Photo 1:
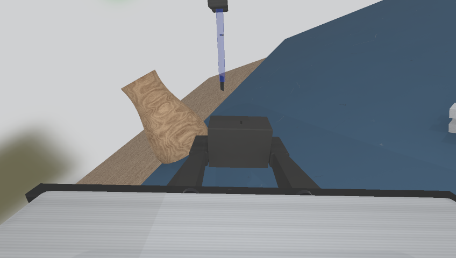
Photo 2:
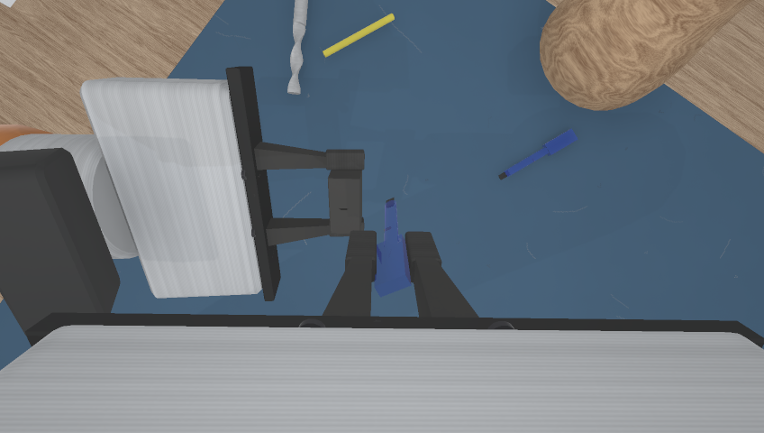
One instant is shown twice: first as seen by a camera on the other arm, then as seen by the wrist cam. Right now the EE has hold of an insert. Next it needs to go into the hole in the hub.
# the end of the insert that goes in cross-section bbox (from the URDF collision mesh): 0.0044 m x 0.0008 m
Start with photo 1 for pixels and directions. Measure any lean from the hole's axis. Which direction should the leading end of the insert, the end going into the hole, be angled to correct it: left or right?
left
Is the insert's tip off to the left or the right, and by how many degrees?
The right, 2°
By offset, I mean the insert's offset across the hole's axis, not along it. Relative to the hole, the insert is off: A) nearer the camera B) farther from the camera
B
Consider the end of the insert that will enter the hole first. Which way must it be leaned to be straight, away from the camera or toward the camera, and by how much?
Toward the camera, 2°
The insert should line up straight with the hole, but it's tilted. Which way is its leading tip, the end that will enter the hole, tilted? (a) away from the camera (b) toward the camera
a
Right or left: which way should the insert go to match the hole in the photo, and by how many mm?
Right, 11.4 mm
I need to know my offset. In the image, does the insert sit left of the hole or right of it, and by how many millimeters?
Left of it, 11.4 mm
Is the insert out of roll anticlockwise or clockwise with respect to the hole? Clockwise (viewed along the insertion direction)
Anticlockwise
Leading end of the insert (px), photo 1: (222, 90)
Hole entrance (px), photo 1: (241, 122)
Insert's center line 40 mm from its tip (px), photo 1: (219, 15)
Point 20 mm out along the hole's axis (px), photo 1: (243, 85)
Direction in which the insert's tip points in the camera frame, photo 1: [0.02, 0.88, 0.48]
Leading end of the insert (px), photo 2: (390, 199)
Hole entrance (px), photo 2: (343, 209)
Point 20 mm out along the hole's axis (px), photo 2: (339, 227)
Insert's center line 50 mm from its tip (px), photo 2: (391, 251)
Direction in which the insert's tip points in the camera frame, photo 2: [0.01, -0.40, 0.92]
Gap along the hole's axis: 10.3 mm
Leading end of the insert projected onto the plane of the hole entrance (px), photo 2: (389, 191)
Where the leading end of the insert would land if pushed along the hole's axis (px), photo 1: (222, 105)
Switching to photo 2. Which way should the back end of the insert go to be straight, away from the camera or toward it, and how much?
Away from the camera, 2 degrees.
